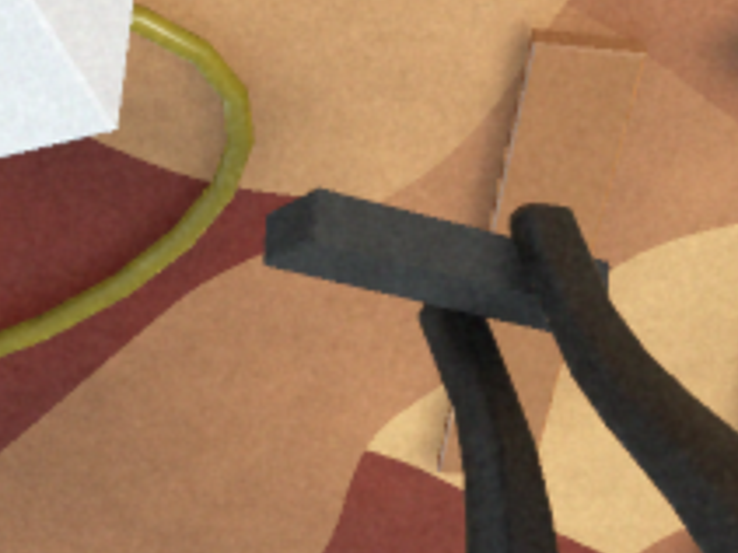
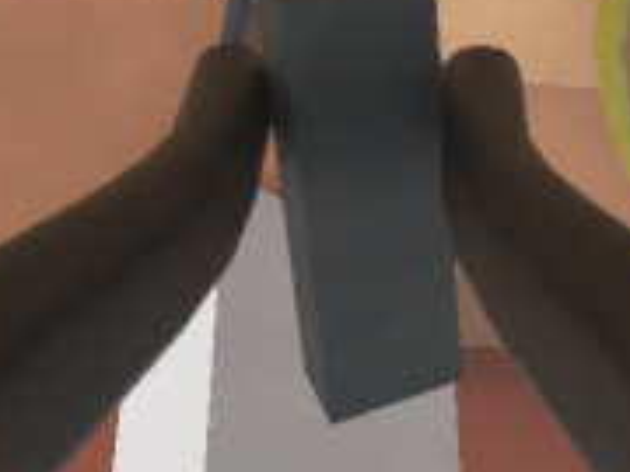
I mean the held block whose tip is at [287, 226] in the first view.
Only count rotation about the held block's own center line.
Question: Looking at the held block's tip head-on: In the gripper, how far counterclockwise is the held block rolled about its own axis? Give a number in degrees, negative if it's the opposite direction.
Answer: -23

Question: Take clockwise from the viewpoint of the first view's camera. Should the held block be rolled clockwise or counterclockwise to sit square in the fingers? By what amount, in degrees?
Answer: counterclockwise, 23 deg

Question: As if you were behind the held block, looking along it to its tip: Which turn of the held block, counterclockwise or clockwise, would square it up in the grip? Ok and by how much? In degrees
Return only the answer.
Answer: clockwise, 23 deg

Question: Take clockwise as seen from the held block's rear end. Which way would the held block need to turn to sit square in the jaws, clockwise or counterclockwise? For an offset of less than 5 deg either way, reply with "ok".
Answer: clockwise
